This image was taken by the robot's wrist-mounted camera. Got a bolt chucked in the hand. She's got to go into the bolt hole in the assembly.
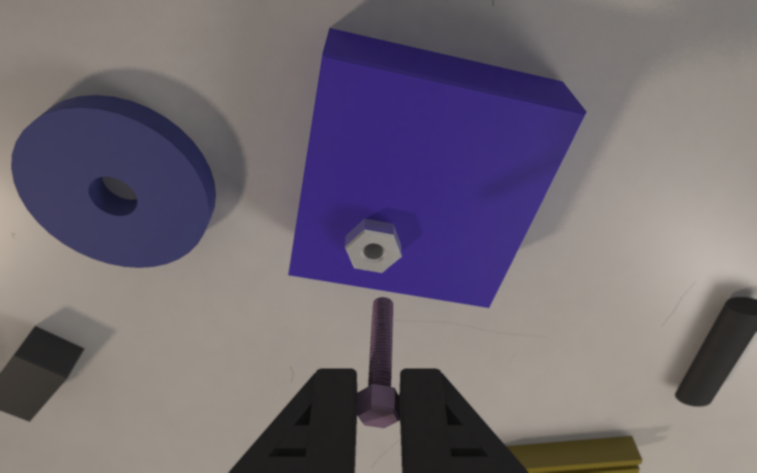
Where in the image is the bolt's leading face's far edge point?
[383, 310]

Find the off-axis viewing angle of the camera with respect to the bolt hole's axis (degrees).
39°

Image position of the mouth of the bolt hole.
[373, 253]

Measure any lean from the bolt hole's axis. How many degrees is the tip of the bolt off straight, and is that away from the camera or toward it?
5°, toward the camera

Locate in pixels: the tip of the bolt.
[383, 303]

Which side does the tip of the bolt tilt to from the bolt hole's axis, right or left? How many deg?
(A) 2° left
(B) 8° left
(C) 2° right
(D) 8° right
C

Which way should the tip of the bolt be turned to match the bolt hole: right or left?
Left

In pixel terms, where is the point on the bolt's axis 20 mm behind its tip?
[379, 400]

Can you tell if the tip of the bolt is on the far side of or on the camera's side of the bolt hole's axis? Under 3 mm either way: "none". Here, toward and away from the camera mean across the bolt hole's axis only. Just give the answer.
none

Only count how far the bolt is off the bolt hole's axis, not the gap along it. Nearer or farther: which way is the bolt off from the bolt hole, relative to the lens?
Farther

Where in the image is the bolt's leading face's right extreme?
[393, 303]

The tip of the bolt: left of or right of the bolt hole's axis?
Right

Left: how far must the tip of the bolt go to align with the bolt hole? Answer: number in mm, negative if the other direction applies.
1.9
